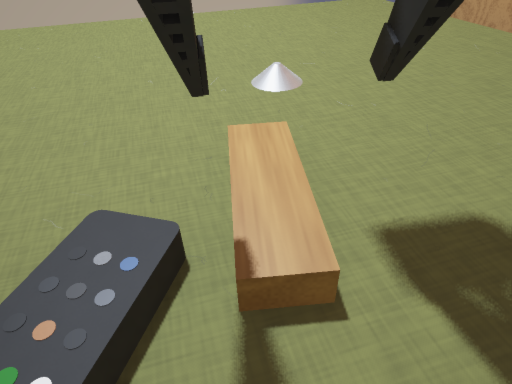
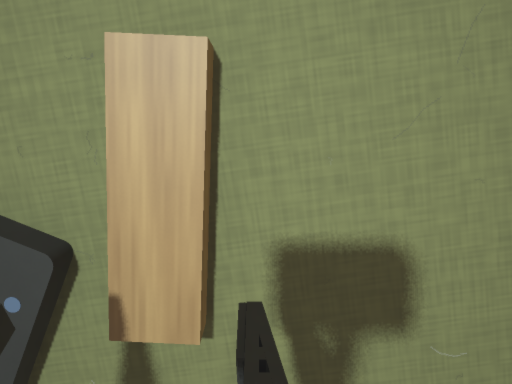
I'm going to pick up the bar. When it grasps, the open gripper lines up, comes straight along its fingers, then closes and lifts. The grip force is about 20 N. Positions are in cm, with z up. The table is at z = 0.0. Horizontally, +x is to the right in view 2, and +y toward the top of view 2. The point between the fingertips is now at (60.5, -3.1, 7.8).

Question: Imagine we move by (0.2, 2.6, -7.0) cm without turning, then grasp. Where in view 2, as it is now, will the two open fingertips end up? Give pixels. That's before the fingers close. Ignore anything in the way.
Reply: (109, 180) and (251, 179)

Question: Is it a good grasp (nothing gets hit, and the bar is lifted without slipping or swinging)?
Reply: Yes

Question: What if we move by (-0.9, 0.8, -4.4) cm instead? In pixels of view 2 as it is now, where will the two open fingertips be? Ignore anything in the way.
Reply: (57, 239) and (221, 238)

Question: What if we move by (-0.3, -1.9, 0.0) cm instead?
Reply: (4, 379) and (227, 379)
